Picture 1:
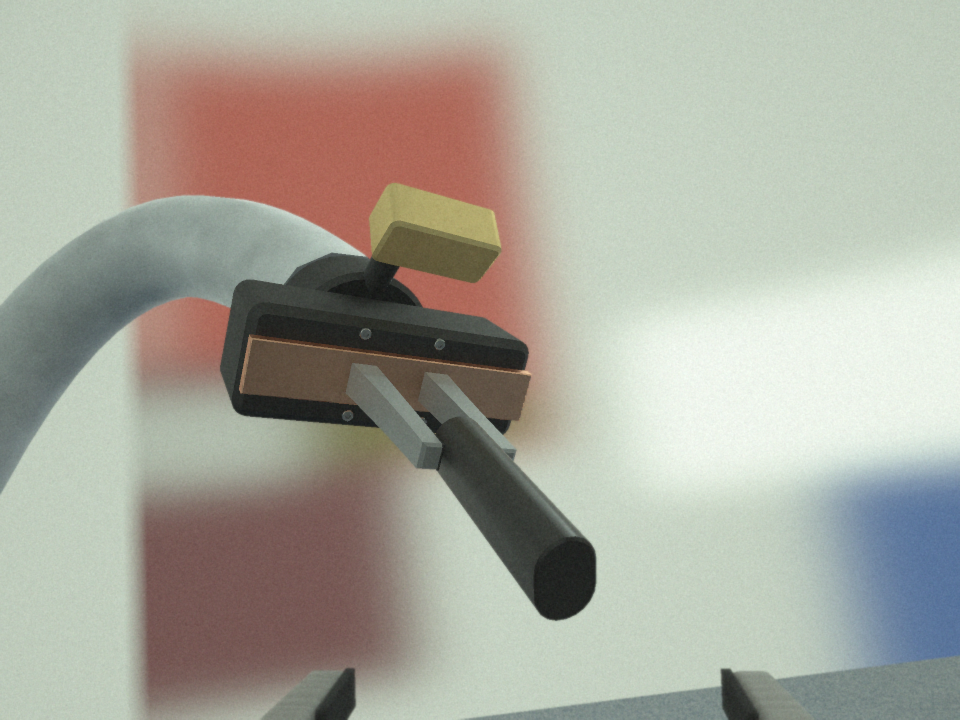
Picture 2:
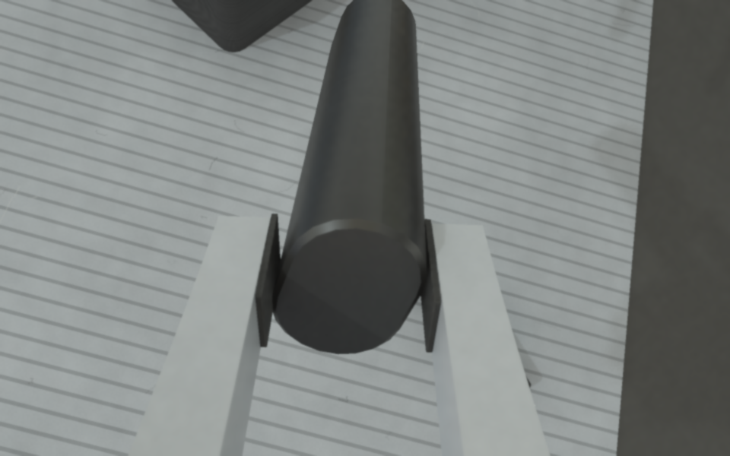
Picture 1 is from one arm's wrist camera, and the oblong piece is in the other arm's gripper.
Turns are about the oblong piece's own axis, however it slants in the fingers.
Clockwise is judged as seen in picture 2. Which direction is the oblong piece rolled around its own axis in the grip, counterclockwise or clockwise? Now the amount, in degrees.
18° clockwise
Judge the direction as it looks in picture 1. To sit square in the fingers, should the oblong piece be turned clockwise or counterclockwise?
clockwise
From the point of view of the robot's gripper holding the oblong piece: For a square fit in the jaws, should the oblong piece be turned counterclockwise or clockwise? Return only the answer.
counterclockwise
